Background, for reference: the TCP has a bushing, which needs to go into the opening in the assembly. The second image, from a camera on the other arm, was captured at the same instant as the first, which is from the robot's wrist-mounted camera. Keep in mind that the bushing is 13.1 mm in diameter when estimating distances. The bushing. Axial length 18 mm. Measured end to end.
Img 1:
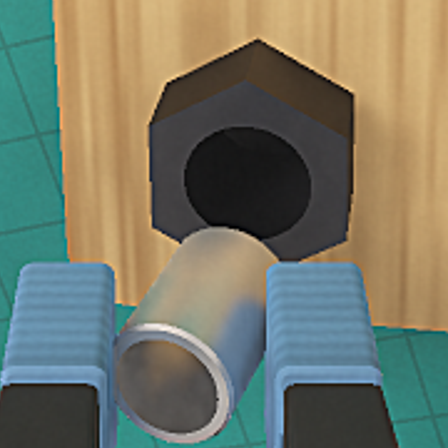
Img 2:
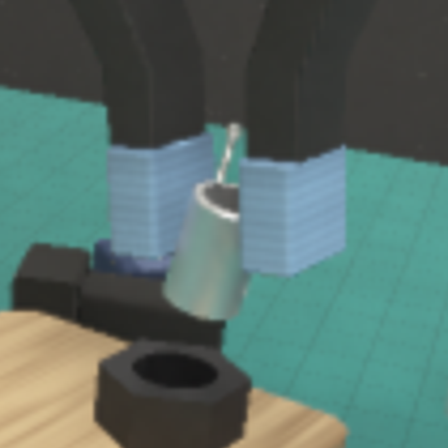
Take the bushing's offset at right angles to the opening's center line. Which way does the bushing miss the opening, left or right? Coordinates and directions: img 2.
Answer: right
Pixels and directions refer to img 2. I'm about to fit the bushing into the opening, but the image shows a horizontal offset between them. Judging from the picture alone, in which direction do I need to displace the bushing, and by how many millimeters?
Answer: Left, 2.9 mm.
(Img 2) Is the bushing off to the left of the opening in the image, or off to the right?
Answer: It's off to the right.
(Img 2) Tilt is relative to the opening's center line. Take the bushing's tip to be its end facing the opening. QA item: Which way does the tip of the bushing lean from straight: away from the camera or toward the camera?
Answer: The tip leans 5° away from the camera.
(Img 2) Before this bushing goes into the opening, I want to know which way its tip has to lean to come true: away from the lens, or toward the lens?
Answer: Toward the lens
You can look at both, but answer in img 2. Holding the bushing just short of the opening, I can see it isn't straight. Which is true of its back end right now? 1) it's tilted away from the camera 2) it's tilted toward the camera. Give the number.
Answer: 2
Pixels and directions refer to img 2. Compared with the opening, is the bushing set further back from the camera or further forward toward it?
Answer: Further back
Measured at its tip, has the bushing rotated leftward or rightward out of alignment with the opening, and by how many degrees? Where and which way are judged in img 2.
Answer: Leftward, 10°
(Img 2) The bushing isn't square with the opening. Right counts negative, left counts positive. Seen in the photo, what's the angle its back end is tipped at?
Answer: -10°
